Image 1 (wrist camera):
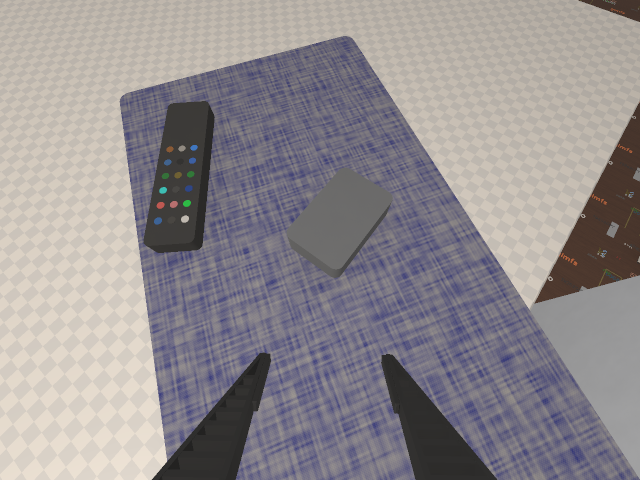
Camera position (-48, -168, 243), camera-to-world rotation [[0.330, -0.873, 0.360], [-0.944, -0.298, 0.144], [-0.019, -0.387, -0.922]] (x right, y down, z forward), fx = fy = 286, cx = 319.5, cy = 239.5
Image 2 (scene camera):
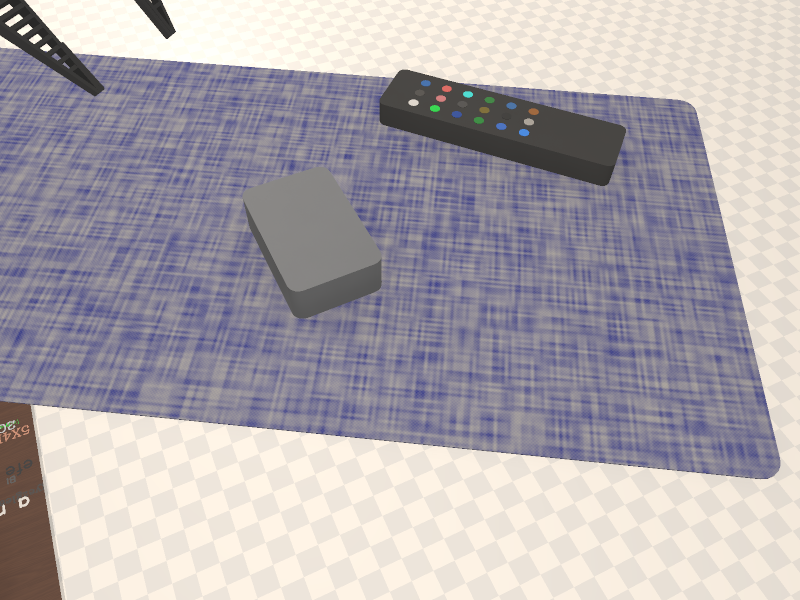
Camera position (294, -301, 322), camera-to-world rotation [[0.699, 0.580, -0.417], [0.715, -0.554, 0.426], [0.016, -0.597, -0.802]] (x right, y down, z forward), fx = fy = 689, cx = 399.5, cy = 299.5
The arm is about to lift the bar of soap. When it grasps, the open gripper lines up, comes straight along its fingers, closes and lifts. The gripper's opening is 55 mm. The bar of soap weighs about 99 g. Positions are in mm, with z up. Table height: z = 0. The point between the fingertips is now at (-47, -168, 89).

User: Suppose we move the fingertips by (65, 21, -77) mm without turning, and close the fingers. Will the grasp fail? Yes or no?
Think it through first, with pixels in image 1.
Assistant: Open fingertips: (294, 270) and (360, 270)
Their height above the table: 12 mm
Way in: clear.
The fingers overlap it by 8 mm from their tips.
They only catch its edge, so the first finger pushes it aside.
Answer: Yes

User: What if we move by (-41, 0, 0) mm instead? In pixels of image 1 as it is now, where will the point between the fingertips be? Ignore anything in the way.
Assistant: (296, 451)

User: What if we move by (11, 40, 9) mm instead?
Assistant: (258, 307)

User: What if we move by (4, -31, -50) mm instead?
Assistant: (372, 368)

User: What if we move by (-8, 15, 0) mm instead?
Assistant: (292, 363)
